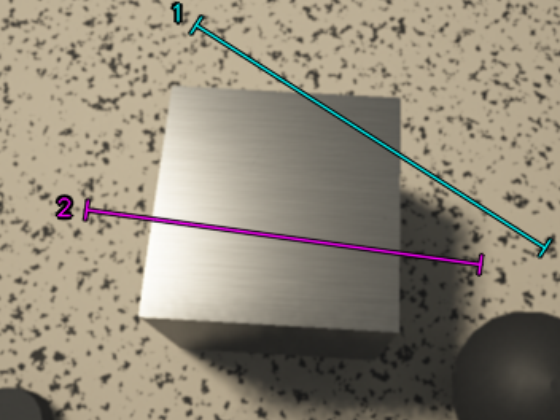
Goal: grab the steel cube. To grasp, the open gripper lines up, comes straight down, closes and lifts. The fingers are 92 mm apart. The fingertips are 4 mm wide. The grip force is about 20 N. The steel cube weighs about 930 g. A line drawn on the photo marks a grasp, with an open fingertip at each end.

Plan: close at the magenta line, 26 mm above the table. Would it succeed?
Yes
